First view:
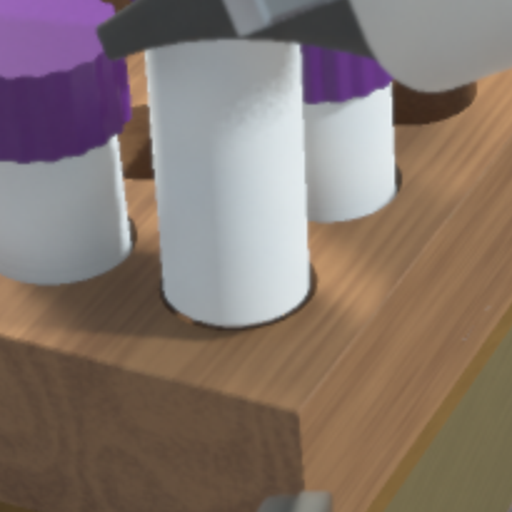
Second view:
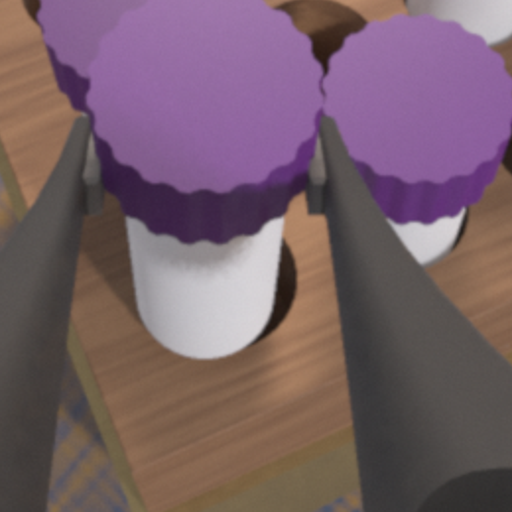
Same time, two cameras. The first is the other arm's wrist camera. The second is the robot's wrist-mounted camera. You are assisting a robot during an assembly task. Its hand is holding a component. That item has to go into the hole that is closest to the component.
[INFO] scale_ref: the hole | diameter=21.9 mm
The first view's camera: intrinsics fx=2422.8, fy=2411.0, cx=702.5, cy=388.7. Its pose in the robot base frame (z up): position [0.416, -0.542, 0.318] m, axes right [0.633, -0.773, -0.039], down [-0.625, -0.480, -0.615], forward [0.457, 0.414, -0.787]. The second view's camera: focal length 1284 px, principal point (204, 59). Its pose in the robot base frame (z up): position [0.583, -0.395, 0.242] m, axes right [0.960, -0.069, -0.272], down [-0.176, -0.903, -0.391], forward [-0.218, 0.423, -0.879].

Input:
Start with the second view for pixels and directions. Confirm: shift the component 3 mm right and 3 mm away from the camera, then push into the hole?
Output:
No. Tilt the component's back end 2.6° left, pivoting on its tip. Then make that move, and slide it straight in.
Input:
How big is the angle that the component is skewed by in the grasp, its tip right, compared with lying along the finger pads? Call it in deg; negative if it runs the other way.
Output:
0.0
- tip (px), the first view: (237, 290)
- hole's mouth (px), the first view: (238, 283)
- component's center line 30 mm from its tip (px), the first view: (225, 100)
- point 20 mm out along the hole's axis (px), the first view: (227, 164)
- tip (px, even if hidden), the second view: (204, 293)
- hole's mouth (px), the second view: (223, 277)
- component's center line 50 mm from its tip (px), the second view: (205, 134)
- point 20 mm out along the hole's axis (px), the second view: (218, 225)
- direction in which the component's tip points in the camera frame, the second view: [0.00, 0.51, 0.86]
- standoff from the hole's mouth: 2 mm
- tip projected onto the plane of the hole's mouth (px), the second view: (205, 297)
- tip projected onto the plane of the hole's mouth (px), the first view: (238, 300)
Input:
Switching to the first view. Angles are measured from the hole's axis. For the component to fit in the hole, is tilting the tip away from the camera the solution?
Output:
Yes
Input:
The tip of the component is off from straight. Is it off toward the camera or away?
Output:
toward
